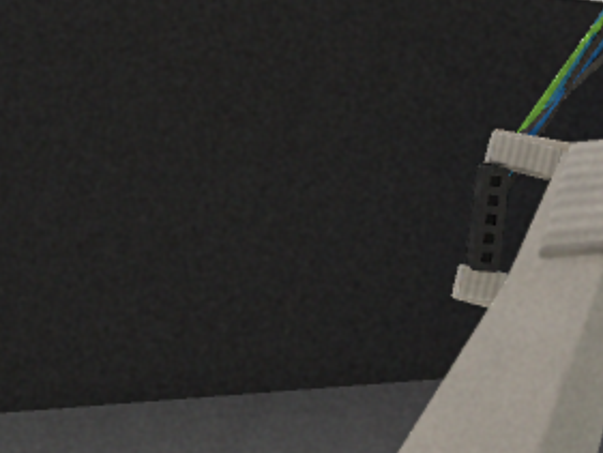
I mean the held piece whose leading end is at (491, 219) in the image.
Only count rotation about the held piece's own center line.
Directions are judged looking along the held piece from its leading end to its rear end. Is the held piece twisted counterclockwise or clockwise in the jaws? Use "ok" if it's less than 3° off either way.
Counterclockwise
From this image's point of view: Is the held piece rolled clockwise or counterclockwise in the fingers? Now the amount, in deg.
8° counterclockwise
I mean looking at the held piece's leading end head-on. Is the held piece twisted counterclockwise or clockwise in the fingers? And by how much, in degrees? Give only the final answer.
8° counterclockwise
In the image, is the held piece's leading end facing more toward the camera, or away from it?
Toward
